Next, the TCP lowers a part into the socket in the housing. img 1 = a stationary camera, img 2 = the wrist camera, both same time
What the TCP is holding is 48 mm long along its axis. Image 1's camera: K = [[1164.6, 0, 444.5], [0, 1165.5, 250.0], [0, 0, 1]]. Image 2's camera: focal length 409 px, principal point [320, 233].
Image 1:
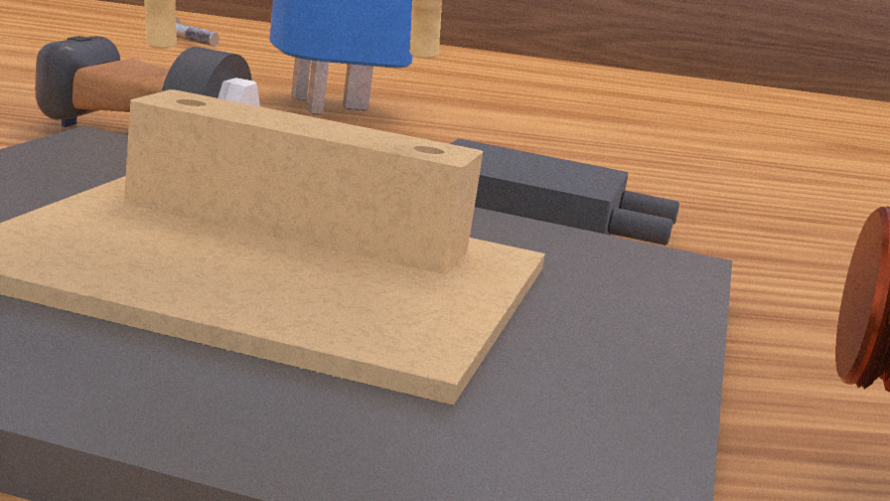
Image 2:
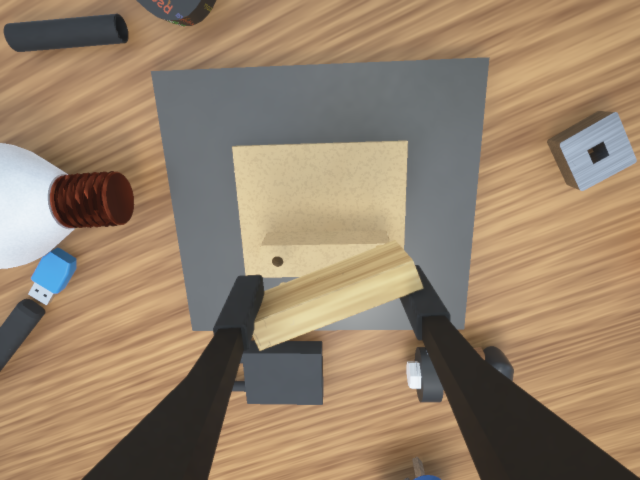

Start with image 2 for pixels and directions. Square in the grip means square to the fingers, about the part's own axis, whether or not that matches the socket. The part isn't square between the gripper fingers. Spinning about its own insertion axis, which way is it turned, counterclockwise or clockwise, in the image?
counterclockwise

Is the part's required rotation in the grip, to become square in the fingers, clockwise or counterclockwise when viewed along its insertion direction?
Clockwise

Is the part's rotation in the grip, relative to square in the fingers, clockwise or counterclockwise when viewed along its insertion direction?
Counterclockwise

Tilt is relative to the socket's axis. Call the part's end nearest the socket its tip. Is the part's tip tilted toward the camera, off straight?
No.

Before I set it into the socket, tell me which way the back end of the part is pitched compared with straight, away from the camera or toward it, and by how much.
Toward the camera by 9°

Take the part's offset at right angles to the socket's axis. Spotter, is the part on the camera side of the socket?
Yes

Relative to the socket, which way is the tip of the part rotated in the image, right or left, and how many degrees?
Left, 2 degrees

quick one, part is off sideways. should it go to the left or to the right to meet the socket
to the left

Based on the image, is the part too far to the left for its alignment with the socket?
No

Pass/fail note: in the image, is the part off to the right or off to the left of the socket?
Off to the right

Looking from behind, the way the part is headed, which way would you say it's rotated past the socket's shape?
Counterclockwise.
